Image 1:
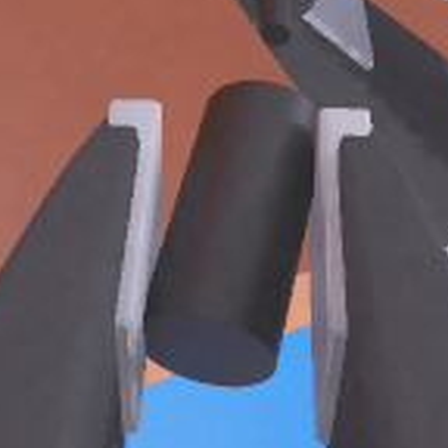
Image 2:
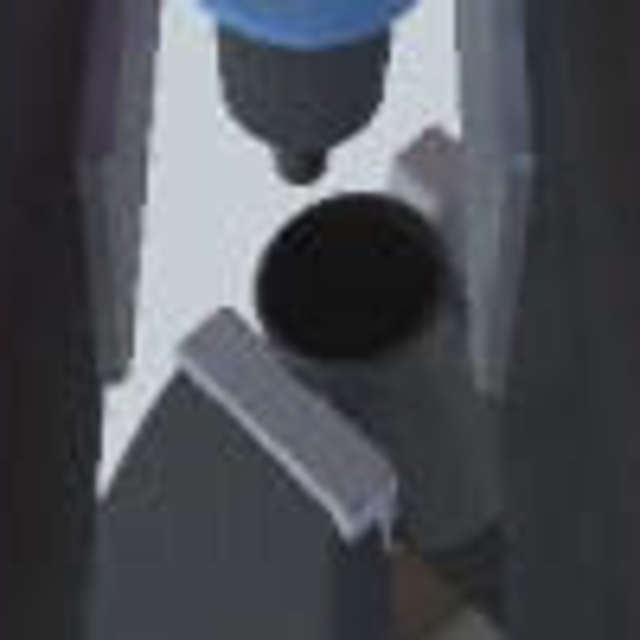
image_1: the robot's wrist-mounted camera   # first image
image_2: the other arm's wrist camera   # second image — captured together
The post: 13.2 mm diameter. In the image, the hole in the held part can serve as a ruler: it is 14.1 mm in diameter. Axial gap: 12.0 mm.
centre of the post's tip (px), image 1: (275, 35)
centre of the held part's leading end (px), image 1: (266, 120)
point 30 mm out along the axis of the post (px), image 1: (275, 193)
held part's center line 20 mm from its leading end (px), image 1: (232, 249)
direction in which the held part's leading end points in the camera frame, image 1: [0.23, -0.75, 0.62]
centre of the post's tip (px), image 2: (300, 164)
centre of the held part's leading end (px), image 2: (349, 278)
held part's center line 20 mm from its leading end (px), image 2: (401, 392)
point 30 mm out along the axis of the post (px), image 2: (294, 356)
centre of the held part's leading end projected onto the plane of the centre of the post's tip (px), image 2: (354, 195)
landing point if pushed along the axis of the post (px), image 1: (266, 63)

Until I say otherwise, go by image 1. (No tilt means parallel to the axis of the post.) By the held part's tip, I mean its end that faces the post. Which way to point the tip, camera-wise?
Away from the camera.

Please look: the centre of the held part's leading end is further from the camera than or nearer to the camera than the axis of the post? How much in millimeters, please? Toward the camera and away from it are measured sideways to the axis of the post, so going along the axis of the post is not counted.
5 mm further

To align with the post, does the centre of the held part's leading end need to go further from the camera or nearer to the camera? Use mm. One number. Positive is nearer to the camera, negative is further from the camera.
5

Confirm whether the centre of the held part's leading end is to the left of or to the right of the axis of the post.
left

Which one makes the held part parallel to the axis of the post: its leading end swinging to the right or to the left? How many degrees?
11 deg left

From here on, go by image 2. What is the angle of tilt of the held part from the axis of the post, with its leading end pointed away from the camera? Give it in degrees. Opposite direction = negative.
-1

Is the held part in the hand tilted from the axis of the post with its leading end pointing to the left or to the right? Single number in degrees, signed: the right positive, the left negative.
-14

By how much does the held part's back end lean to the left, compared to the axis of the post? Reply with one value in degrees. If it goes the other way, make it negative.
-14
